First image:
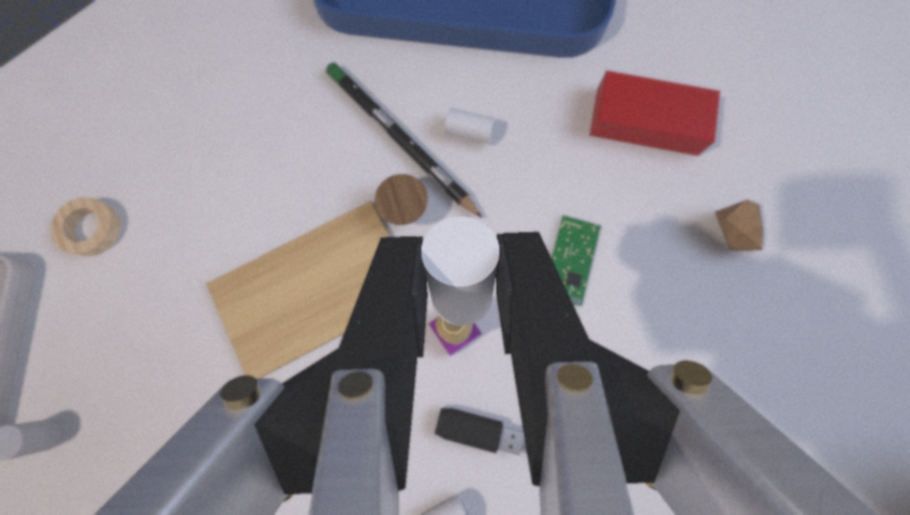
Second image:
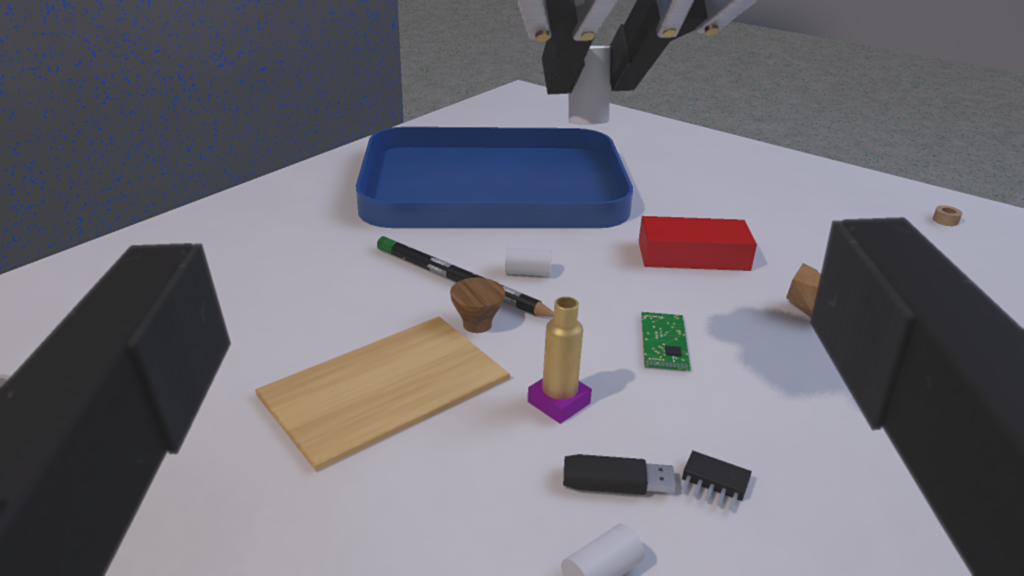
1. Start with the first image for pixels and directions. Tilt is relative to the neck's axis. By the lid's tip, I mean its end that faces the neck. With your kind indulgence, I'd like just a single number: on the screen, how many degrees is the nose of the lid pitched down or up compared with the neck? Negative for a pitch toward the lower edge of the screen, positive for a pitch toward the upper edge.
-13°
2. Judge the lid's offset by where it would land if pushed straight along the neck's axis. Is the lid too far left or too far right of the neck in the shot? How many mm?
Right, 3.4 mm
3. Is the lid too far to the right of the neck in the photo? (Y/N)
Y
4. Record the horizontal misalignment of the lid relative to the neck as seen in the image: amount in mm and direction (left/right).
3.4 mm right
